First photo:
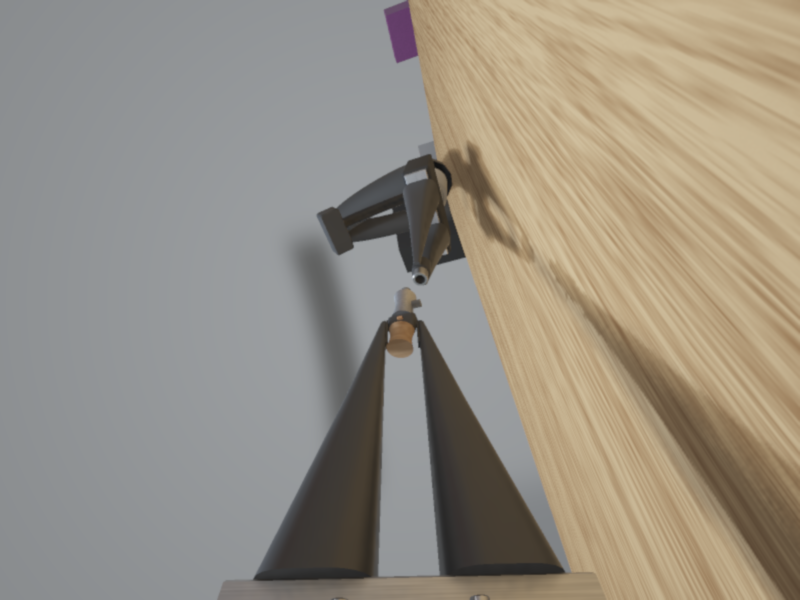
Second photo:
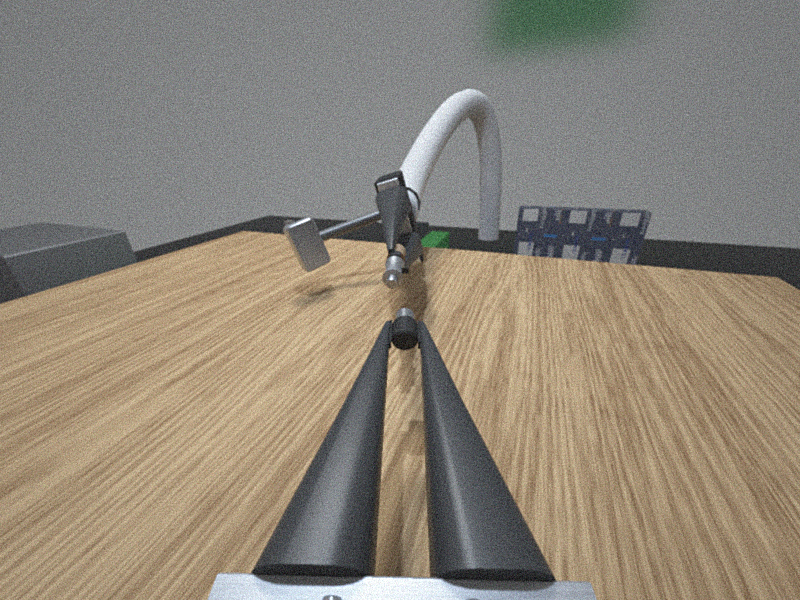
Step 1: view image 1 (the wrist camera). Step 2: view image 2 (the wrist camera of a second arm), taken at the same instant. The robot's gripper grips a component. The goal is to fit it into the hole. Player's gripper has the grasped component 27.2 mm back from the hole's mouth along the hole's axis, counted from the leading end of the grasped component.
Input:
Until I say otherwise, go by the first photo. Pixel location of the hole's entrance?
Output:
[420, 279]
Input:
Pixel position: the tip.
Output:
[405, 291]
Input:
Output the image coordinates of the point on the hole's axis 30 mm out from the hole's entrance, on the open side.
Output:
[417, 302]
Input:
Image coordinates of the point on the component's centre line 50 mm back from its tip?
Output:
[400, 344]
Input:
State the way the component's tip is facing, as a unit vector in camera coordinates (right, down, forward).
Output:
[0.08, -0.60, 0.80]
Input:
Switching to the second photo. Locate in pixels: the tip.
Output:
[391, 284]
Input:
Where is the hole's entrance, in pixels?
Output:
[405, 315]
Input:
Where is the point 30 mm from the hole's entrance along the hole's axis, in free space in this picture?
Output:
[405, 289]
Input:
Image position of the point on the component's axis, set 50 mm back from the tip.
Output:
[396, 253]
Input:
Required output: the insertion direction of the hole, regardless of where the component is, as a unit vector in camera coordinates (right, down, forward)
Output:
[-0.02, 0.56, -0.83]
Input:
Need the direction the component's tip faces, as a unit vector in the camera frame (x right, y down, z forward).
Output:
[-0.06, 0.53, -0.84]
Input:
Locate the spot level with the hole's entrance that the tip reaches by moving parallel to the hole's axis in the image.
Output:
[389, 308]
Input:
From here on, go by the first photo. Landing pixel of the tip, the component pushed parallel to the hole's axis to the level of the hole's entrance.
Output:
[409, 270]
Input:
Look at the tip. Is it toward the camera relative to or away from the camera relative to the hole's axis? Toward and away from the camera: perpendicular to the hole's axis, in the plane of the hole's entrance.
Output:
toward
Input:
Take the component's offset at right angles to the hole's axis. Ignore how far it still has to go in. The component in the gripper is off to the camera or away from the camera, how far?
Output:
To the camera, 6 mm.
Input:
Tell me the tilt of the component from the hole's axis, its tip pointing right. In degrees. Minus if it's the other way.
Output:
-3
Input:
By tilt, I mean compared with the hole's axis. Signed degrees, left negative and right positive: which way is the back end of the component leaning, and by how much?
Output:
+3°
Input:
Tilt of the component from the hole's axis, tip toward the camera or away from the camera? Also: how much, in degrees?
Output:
toward, 1 degree
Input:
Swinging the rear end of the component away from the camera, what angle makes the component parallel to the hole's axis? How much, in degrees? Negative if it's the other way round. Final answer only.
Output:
-1
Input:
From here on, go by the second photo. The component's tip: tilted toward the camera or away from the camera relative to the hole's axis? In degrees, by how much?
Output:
toward, 2 degrees
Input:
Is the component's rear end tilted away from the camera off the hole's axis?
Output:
yes
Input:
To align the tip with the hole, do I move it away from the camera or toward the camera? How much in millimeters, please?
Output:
away, 5 mm
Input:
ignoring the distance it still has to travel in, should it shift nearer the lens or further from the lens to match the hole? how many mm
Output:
further from the lens, 5 mm
